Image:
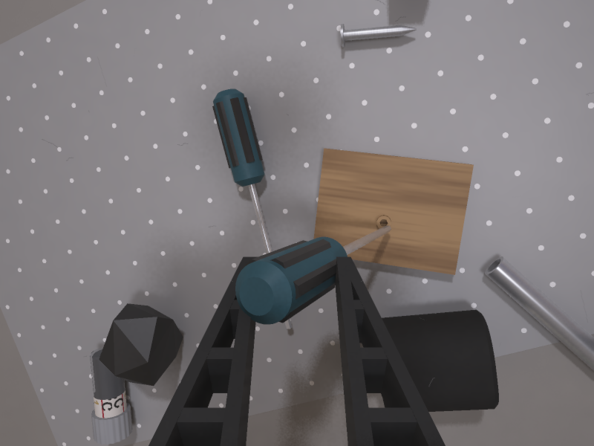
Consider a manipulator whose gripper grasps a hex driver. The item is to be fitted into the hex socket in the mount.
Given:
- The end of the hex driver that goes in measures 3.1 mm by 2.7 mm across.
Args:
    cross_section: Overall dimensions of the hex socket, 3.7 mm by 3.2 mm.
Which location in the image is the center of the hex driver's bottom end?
(388, 228)

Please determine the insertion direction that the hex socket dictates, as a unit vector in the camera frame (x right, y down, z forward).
[0.20, -0.15, 0.97]

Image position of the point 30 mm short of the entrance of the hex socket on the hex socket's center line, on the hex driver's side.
(381, 234)

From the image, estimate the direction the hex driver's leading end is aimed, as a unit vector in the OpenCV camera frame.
[0.42, -0.12, 0.90]

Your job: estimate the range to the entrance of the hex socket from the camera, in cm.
22.1 cm

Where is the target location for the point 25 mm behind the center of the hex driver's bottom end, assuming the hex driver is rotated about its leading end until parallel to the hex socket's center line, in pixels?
(386, 239)

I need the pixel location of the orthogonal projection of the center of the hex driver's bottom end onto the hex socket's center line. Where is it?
(383, 223)

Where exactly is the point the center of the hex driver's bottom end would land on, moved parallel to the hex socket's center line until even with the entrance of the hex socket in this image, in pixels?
(388, 227)

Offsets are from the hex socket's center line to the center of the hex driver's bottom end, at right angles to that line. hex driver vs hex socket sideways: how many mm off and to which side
2 mm, right

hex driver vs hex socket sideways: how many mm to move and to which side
2 mm, left

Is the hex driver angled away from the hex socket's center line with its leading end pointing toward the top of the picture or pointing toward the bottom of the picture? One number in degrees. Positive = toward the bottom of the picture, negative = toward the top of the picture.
1

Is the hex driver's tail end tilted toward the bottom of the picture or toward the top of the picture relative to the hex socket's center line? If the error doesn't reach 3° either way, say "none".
none

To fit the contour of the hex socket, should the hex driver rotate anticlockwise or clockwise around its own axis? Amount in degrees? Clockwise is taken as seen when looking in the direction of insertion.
Can't tell exactly from this view: probably between 15° clockwise and 19° anticlockwise. I'd look again from closer, or from another side.

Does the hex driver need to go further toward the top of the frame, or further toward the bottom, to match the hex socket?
Further toward the top

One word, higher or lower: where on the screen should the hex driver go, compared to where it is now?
higher

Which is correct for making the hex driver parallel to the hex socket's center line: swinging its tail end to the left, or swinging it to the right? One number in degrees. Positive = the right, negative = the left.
13

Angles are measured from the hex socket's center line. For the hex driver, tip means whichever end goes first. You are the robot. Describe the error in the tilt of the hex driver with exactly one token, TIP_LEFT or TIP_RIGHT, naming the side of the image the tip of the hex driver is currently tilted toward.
TIP_RIGHT
